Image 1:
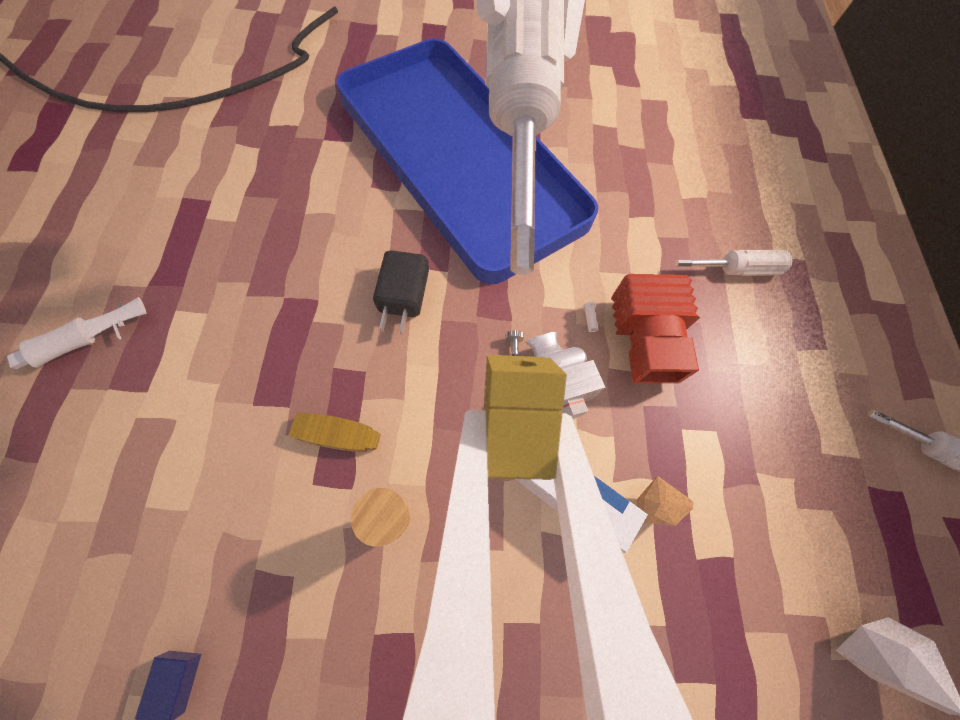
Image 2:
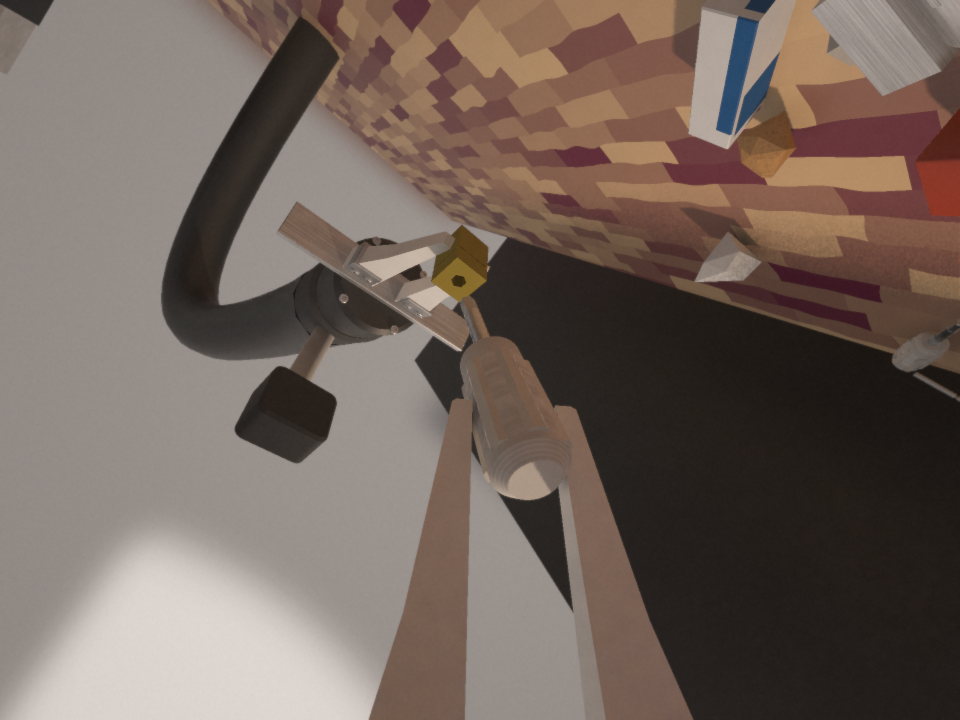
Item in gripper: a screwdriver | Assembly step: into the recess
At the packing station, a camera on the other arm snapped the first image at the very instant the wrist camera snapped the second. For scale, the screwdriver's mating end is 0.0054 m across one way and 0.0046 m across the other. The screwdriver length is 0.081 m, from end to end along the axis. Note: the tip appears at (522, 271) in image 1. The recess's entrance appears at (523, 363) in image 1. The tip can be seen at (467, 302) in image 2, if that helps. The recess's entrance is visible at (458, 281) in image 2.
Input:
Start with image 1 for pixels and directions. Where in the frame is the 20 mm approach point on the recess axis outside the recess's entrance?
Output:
(531, 270)
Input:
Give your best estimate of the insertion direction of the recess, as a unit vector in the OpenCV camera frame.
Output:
[-0.06, 0.97, 0.23]
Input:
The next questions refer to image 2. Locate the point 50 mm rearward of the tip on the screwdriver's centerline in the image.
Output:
(499, 385)
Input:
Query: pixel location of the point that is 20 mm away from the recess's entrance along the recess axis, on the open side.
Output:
(454, 315)
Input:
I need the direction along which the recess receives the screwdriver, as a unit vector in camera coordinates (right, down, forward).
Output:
[0.04, -0.76, 0.65]
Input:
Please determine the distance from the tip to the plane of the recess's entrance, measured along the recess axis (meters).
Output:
0.0196 m
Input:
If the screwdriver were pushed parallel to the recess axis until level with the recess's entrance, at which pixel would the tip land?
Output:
(470, 268)
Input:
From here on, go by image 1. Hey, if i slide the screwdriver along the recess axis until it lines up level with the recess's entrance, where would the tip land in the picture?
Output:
(515, 356)
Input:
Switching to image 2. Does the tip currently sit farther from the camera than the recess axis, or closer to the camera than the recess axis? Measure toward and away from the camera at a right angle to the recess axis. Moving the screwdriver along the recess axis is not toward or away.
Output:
closer
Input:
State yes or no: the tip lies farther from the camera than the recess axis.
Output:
no
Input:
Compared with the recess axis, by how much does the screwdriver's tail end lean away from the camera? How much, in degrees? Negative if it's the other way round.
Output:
-17
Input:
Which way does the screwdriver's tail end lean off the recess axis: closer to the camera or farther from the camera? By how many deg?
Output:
closer, 17°
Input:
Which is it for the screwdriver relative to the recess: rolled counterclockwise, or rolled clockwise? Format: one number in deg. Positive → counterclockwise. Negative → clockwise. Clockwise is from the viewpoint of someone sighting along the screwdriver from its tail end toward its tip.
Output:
24
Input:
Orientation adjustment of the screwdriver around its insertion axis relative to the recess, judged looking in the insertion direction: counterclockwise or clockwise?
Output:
clockwise
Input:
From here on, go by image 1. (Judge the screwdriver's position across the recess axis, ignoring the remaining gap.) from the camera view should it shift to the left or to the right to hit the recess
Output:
to the right
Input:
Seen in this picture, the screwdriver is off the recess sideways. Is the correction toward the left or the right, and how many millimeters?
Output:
Toward the right, 2.0 mm
